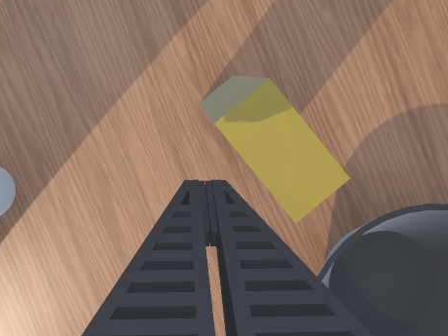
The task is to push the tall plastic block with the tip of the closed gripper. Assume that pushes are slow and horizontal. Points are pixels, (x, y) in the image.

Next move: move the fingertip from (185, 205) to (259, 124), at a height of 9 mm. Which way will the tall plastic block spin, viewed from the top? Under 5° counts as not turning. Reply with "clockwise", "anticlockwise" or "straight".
anticlockwise
